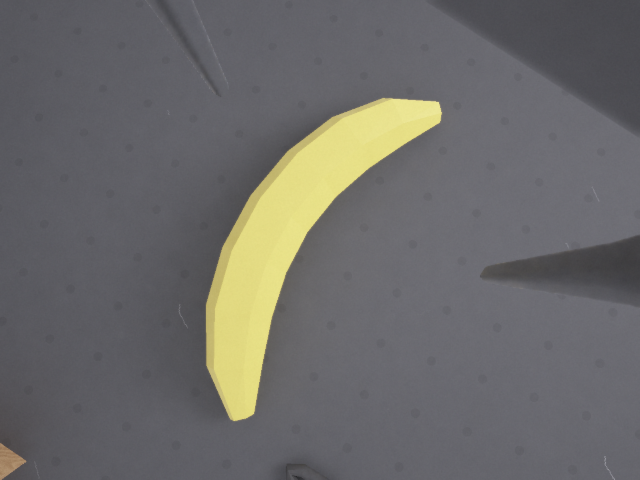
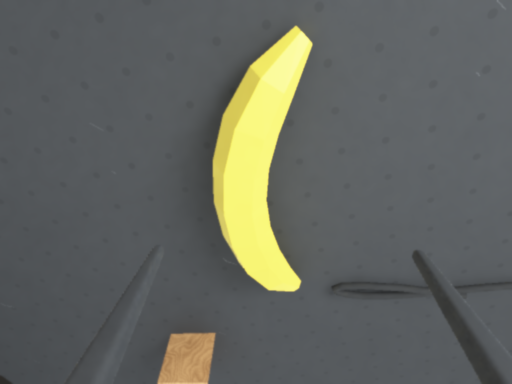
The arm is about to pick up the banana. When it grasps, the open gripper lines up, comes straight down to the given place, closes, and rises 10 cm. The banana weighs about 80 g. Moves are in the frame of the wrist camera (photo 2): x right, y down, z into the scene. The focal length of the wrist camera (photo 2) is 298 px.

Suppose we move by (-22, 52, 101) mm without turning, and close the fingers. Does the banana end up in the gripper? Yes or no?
No

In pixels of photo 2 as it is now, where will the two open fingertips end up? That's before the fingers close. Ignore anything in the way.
(176, 293) and (310, 296)

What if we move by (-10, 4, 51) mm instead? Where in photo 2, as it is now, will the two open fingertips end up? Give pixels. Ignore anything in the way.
(172, 239) and (346, 242)
